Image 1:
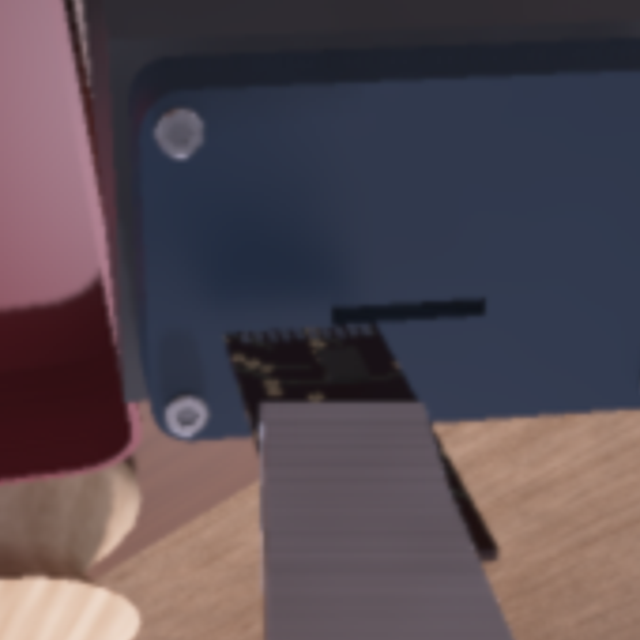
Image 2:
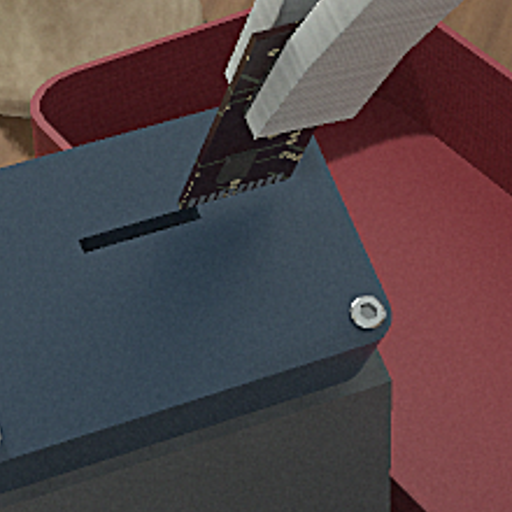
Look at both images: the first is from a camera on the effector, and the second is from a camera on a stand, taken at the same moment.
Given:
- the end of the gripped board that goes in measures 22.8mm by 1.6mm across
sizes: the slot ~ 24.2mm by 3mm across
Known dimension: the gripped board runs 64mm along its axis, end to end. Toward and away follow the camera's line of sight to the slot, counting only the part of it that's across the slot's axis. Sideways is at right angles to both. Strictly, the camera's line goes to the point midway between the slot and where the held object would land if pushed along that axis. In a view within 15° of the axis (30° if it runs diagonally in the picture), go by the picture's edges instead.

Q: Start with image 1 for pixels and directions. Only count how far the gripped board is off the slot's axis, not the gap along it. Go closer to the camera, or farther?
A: Farther.
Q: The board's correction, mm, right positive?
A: 15.7 mm
